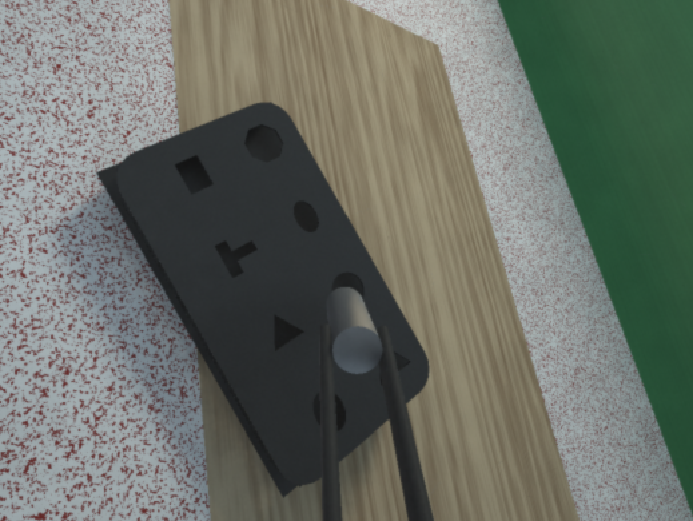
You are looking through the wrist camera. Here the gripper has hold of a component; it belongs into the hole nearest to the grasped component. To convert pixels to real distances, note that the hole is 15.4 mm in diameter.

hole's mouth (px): (348, 289)
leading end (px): (344, 304)
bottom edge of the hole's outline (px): (351, 307)
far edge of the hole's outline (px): (363, 287)
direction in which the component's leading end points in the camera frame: [0.00, -0.13, 0.99]
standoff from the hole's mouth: 15.4 mm
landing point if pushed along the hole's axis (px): (329, 306)
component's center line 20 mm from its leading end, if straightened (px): (369, 302)
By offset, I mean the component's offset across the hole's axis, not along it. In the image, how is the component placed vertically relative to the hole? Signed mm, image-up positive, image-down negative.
-5.8 mm
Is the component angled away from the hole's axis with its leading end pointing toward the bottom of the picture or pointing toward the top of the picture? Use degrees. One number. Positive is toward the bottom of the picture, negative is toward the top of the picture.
-16
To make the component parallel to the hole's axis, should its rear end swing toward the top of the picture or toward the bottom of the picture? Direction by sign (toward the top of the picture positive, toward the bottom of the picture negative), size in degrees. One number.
16
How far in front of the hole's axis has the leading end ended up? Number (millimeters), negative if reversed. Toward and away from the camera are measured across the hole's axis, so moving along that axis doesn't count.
10.1
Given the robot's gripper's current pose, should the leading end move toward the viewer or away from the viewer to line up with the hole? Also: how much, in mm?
10.1 mm away
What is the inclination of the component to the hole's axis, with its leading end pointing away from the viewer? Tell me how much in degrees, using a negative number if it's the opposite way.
23
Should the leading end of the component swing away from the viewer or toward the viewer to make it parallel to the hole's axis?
toward
